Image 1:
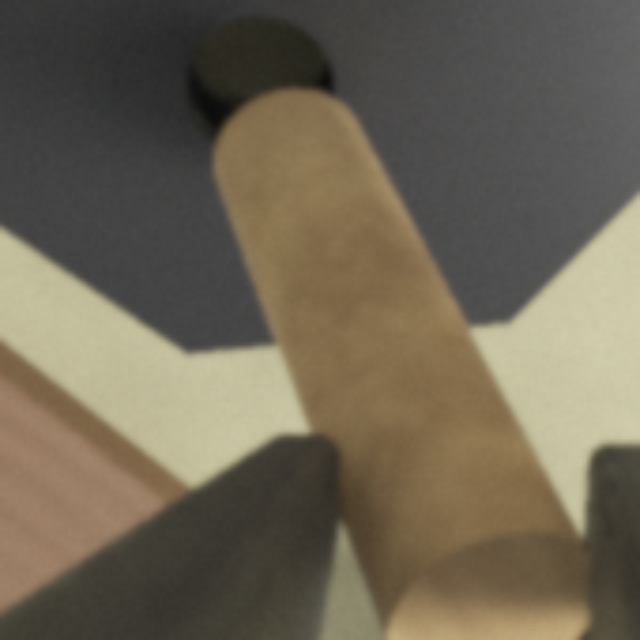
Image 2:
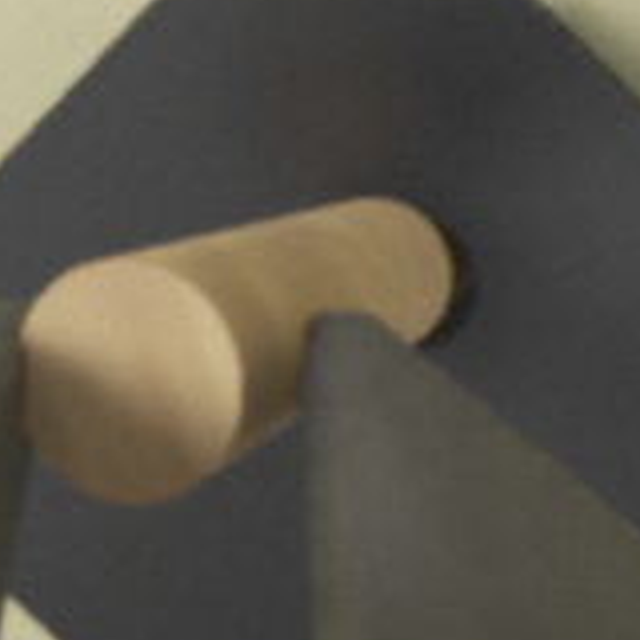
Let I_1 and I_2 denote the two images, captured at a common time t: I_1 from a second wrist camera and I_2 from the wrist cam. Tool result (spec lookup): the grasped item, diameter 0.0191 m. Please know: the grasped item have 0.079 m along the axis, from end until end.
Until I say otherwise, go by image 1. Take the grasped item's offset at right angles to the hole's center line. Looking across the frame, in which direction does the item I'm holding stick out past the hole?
To the right.

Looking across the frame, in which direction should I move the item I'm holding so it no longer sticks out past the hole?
To the left.

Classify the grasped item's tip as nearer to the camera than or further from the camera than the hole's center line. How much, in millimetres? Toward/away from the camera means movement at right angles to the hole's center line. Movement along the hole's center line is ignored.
Further, 5 mm

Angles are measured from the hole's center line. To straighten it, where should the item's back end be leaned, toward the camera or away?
It should be leaned toward the camera.

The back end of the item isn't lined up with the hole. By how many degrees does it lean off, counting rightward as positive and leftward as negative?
+11°

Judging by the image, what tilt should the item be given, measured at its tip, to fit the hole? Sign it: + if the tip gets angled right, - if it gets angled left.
11°
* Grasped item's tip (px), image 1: (289, 157)
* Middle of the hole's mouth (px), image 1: (261, 89)
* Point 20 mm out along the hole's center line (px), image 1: (263, 143)
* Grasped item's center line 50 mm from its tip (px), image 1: (400, 402)
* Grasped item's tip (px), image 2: (374, 275)
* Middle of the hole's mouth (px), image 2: (403, 284)
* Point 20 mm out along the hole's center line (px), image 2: (395, 329)
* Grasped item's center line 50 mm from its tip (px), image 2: (245, 330)
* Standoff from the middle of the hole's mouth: 13 mm
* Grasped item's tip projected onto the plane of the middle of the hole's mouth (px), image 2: (381, 248)
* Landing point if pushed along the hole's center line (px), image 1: (286, 122)

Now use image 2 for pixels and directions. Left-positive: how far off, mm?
4 mm

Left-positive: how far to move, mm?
-4 mm
